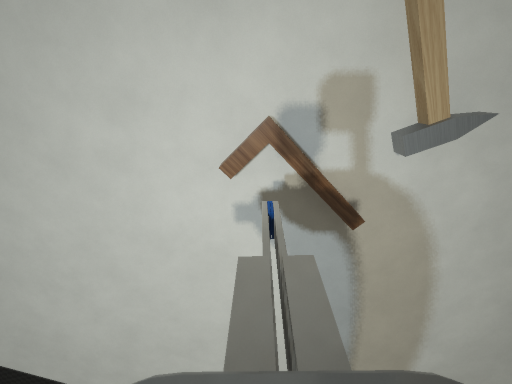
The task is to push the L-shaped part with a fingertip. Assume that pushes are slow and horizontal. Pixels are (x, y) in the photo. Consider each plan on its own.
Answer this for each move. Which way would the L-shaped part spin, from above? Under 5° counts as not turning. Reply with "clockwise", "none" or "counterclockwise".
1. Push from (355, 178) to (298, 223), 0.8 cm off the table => clockwise
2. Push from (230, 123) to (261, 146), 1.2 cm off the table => none
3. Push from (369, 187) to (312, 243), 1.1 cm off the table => clockwise
